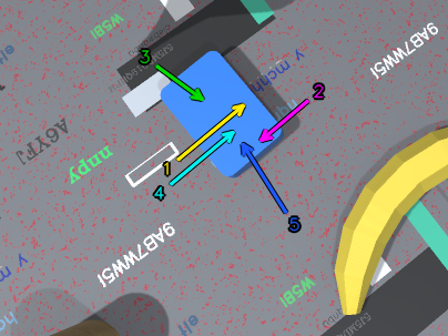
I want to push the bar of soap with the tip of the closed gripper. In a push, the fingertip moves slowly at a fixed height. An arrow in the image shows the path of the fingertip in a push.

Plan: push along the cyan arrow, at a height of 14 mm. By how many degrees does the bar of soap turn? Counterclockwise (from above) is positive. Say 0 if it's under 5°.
24
